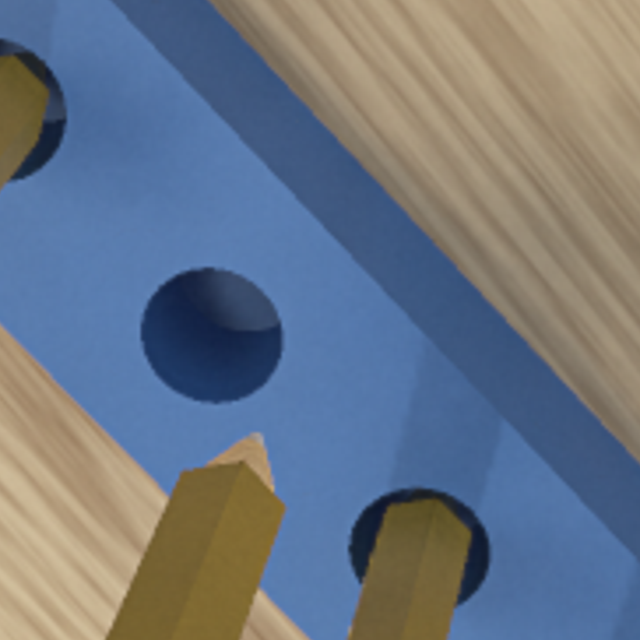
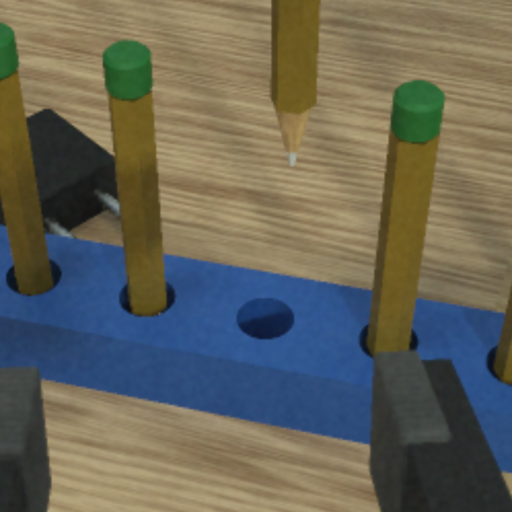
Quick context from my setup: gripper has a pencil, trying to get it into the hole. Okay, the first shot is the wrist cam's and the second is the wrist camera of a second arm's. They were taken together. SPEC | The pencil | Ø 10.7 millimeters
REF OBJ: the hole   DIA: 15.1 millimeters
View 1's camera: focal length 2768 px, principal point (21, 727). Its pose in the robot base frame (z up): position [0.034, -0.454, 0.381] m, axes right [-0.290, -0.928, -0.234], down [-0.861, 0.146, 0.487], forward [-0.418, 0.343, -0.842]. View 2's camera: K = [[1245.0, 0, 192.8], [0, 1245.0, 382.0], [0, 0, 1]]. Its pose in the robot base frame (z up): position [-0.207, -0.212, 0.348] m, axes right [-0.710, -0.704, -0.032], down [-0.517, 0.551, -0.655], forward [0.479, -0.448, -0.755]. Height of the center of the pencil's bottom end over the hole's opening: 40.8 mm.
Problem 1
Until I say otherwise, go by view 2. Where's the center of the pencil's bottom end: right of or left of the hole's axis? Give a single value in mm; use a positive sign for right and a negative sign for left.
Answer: 5.6
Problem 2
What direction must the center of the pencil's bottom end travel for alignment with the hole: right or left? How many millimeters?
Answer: left, 5.6 mm
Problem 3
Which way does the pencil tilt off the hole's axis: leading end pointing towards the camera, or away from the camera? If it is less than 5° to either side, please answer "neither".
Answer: neither
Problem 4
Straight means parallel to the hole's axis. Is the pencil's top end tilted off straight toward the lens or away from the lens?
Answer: Away from the lens, 2.0 degrees.
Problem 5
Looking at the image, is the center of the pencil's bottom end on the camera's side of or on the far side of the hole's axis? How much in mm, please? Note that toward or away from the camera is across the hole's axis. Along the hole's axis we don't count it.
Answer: far side, 12.1 mm
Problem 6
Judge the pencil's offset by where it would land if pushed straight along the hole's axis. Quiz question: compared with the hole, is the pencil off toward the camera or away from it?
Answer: Away from it
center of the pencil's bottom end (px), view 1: (256, 437)
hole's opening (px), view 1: (211, 336)
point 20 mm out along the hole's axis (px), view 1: (175, 411)
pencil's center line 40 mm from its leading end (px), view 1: (179, 628)
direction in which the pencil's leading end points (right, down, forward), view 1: [0.22, -0.46, 0.86]
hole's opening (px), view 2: (265, 318)
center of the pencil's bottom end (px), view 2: (291, 164)
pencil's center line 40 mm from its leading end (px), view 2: (295, 16)
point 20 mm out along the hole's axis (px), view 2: (266, 262)
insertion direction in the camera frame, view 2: [0.03, 0.66, 0.75]
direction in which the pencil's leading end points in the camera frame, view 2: [0.04, 0.68, 0.73]
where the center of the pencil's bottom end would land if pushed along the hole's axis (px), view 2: (287, 285)
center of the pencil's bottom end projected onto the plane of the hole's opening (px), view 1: (321, 277)
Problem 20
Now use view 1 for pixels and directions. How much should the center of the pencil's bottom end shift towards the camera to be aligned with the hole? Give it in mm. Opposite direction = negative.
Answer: -10.8
